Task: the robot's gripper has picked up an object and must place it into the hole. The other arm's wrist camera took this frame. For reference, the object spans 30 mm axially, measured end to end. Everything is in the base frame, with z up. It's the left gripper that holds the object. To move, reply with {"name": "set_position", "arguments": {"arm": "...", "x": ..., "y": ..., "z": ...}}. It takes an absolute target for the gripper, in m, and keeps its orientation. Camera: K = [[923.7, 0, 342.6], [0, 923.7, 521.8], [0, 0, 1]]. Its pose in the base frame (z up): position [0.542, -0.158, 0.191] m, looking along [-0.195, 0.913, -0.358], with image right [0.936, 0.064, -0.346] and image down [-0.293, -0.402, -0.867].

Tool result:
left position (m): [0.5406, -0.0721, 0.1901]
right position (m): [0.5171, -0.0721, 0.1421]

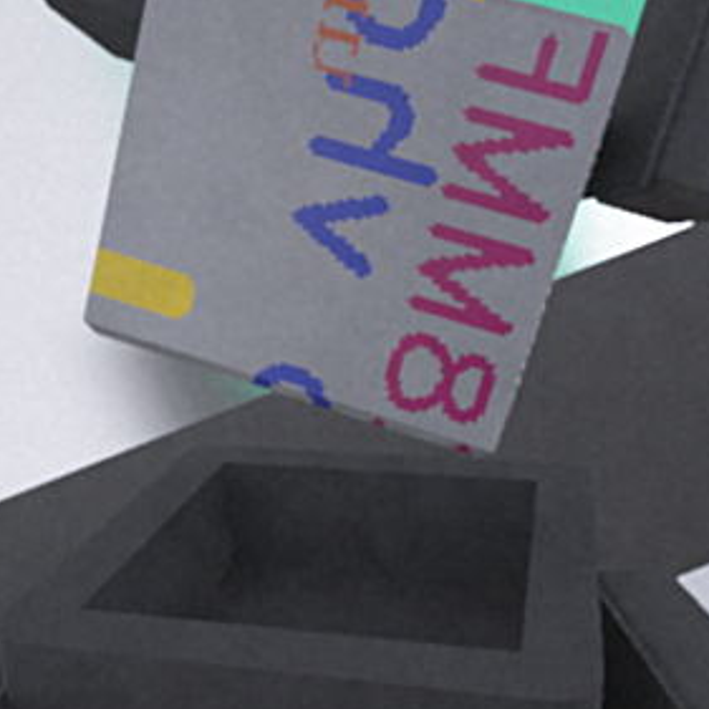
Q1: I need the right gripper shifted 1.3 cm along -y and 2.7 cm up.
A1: {"name": "set_position", "arguments": {"arm": "right", "x": 0.5171, "y": -0.0851, "z": 0.1691}}
